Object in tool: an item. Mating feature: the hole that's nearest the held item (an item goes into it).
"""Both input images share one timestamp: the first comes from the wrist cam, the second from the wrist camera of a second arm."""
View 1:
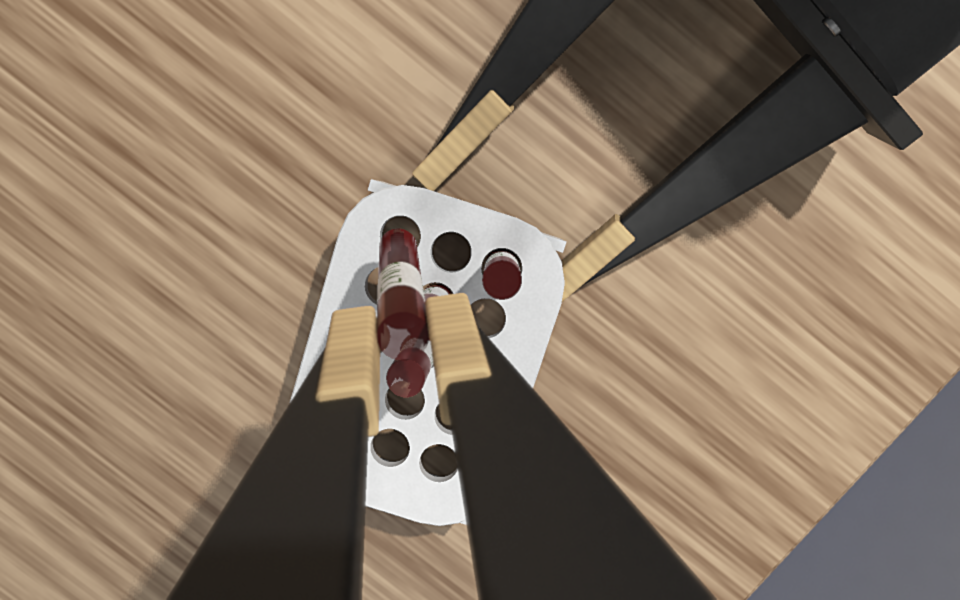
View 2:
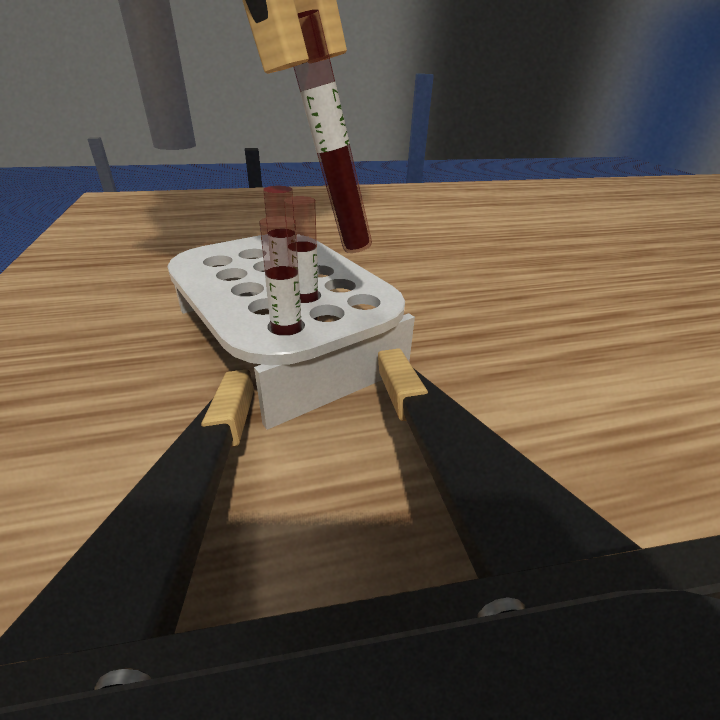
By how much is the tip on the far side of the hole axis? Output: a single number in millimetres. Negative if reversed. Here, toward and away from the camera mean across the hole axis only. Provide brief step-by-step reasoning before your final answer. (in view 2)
Tip at [358, 247], hole at [363, 301]
Gap along the axis ≈ 18.2 mm
Pushed straight in, it lands at [356, 302]
Its miss has a component of 1.0 px toward the camera
Scale that way ≈ 1.47 px/mm
Offset = 1.0 / 1.47 = 0.7 mm
Answer: -0.7
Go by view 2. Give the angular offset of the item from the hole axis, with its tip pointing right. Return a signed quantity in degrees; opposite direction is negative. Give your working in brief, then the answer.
Tip at [358, 247]
50 mm back along its center line: [306, 42]
If it were straight, that would be at [364, 34]
The difference has a component of 58.3 px left
At about 4.38 px/mm, that's 58.3 / 4.38 = 13.3 mm
Its tail end leans asin(13.3 / 50) = 15° that way, so its tip points right
Answer: 15
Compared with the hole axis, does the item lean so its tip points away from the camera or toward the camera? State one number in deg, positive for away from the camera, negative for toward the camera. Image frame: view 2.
-1
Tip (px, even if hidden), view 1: [398, 245]
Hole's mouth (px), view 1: [400, 236]
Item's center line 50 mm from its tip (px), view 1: [402, 325]
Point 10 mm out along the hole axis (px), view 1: [394, 237]
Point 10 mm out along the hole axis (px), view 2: [365, 272]
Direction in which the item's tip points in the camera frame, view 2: [0.24, 0.80, 0.55]
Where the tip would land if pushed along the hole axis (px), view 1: [407, 241]
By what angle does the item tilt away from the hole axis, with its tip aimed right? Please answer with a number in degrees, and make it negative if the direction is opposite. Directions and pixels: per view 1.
-8
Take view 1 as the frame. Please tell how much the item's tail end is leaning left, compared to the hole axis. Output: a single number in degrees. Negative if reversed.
-8
